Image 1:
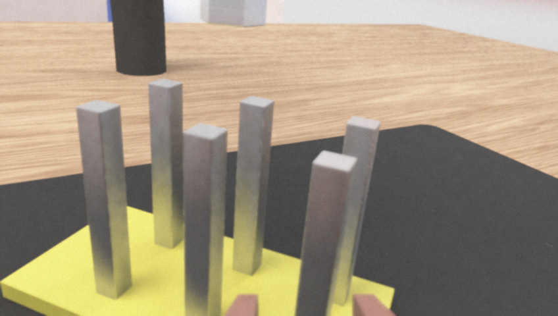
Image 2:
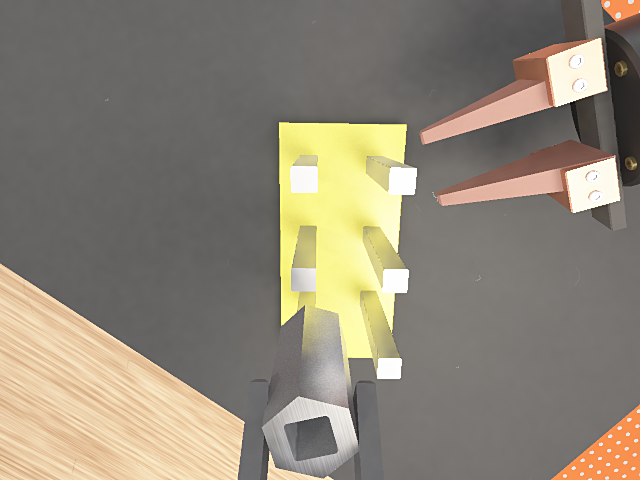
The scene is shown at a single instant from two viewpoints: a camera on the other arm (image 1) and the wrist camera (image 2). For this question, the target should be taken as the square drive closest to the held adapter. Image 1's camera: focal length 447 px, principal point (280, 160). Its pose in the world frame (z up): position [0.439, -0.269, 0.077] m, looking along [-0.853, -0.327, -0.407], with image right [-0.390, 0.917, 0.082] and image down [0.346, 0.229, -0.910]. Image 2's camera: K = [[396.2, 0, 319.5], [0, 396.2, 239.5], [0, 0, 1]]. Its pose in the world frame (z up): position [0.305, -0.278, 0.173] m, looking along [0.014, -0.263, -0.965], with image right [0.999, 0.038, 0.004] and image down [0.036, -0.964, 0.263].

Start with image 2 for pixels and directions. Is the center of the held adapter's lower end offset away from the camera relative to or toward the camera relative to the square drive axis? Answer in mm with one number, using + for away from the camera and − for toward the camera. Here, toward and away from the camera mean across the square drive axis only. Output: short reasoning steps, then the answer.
Image 2: leading end at (313, 334), square drive at (303, 280)
Image 1: leading end at (232, 22), square drive at (257, 101)
Let g be the gap along the axis, d the offset away from image 2's camera, and s the offset to the right in image 2
s ≈ 4.7 mm
In image 2 it looks 17.1 mm out along the axis: 0.36 g + 0.93 d - 0.04 s = 17.1
In image 1 it looks 24.8 mm out along the axis: 0.96 g + 0.13 d - 0.26 s = 24.8
Solving: g = 25.9 mm, d = 8.5 mm
Answer: 8.5
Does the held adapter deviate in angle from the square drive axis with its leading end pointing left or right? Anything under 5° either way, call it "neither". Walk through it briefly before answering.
Leading end at (313, 334)
30 mm back along its center line: (312, 393)
If it were straight, that would be at (312, 393)
The difference has a component of 0.0 px left
At about 3.99 px/mm, that's 0.0 / 3.99 = 0.0 mm
Its back end leans asin(0.0 / 30) = 0° that way
Answer: neither
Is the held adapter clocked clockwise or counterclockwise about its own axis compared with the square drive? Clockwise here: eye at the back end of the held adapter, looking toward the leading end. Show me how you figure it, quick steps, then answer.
Across its leading end, its midline runs from (285, 340) to (342, 327)
Matched to the square drive, that would run from (284, 333) to (342, 334)
So it's rolled about 15° counterclockwise
Answer: Counterclockwise
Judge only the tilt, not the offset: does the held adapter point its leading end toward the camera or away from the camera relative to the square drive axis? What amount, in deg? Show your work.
If it were straight, the held adapter would be seen about 29° from end-on
It's seen about 29° from end-on
Its back end leans 29 - 29 = 0°
Answer: 0°
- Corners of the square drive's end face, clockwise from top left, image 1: (239, 102), (250, 95), (275, 100), (264, 107)
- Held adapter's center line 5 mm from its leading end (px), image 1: (233, 6)
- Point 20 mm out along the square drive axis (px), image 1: (261, 43)
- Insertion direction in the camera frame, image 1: [-0.08, 0.91, 0.41]
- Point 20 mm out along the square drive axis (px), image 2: (301, 301)
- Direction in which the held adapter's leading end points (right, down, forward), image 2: [0.00, -0.26, 0.96]
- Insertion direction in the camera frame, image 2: [0.00, -0.26, 0.96]
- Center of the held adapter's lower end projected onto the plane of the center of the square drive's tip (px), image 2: (314, 301)
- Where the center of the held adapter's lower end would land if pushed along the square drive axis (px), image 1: (229, 99)
